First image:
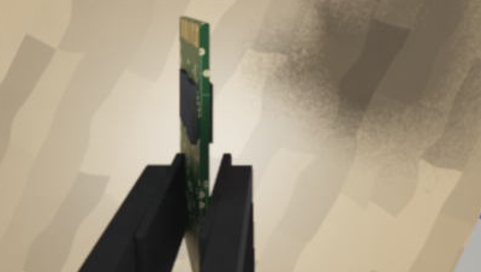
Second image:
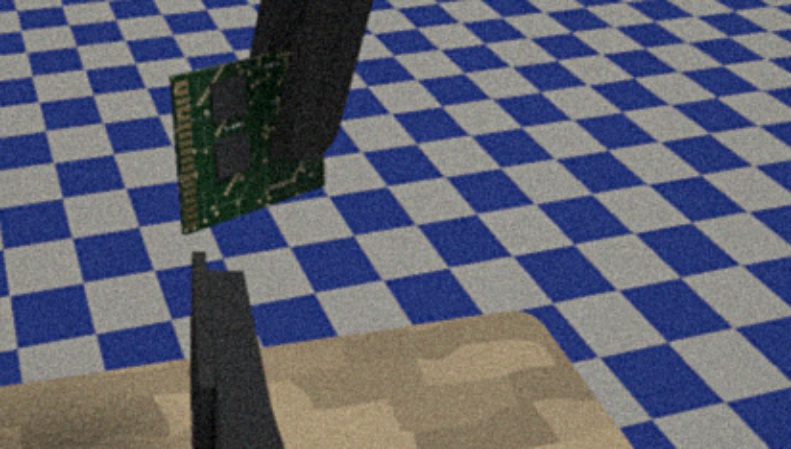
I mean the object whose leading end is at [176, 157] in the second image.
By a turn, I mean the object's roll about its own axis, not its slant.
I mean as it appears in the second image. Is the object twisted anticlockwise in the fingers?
yes
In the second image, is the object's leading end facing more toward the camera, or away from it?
toward
